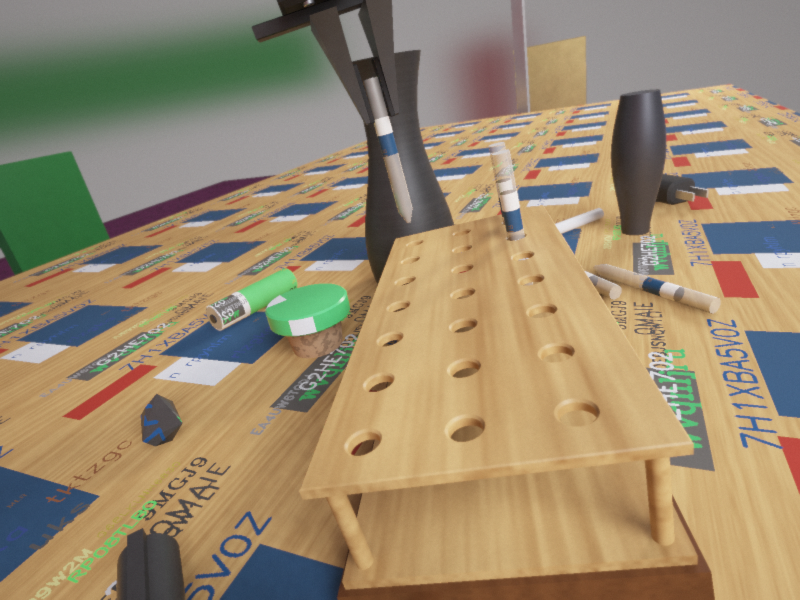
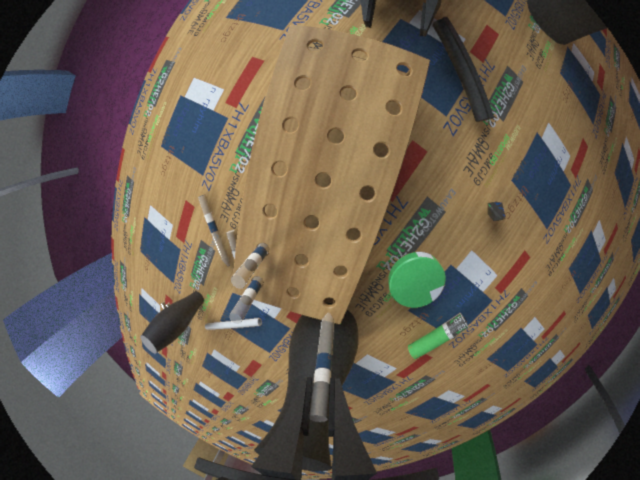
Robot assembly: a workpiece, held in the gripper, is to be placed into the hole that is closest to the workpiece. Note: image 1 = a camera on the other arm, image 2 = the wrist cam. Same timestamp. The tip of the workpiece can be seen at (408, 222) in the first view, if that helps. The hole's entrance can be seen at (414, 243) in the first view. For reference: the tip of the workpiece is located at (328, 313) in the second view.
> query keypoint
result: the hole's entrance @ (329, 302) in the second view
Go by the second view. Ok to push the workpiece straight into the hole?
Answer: Yes. It's lined up and straight, so push it straight in.
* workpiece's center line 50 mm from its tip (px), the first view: (384, 131)
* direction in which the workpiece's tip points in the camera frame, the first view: [0.26, 0.89, 0.38]
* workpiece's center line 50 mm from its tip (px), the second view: (322, 374)
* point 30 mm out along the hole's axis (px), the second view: (326, 331)
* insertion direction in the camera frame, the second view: [0.09, -0.36, 0.93]
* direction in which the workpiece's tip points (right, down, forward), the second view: [0.09, -0.36, 0.93]
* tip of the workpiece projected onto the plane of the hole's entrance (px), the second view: (329, 302)
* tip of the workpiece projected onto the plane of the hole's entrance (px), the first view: (414, 243)
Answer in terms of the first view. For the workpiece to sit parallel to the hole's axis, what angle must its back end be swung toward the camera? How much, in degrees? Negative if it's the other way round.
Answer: 0
